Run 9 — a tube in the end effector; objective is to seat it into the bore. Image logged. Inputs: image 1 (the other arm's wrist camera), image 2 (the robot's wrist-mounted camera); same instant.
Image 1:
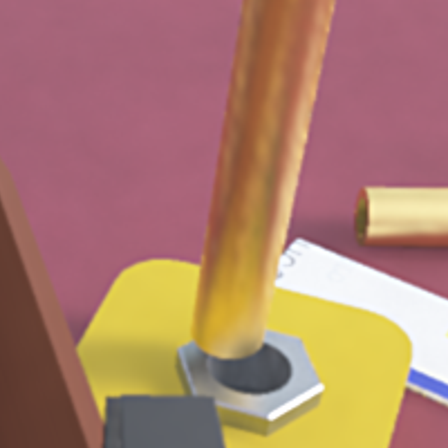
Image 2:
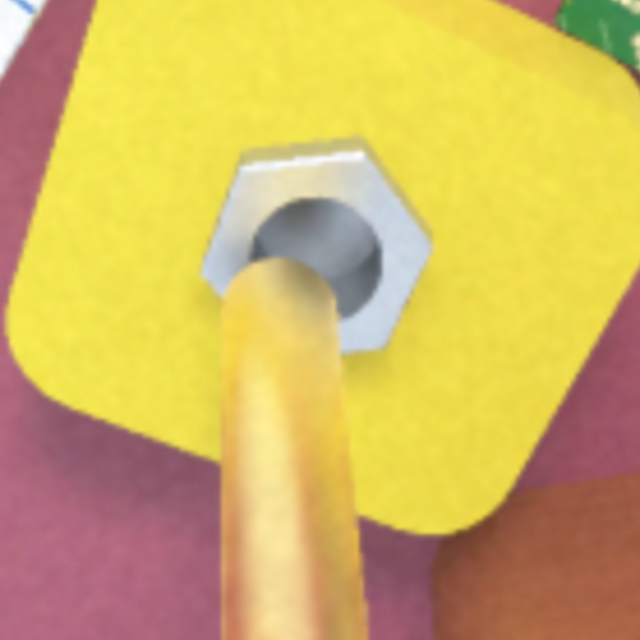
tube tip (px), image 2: (279,313)
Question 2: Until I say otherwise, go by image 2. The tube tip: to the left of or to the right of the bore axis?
left
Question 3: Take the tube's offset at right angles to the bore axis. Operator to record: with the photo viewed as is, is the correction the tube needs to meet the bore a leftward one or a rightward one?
Rightward
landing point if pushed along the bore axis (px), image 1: (224,350)
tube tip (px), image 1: (227,333)
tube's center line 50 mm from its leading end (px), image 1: (271,91)
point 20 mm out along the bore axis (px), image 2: (313,352)
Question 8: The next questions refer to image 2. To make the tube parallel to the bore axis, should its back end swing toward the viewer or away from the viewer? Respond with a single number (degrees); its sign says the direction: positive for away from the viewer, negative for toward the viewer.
0
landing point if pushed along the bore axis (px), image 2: (280,296)
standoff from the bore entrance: 4 mm
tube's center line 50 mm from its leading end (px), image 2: (291,575)
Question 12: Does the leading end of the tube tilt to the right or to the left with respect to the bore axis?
left
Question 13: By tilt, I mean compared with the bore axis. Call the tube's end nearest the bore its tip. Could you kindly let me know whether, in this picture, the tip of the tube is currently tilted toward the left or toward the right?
The tip is tilted toward the left.
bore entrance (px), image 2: (316,263)
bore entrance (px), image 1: (249,366)
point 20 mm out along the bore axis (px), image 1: (265,276)
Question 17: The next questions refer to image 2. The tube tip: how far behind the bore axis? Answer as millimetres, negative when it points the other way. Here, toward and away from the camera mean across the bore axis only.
4
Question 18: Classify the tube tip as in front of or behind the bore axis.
behind
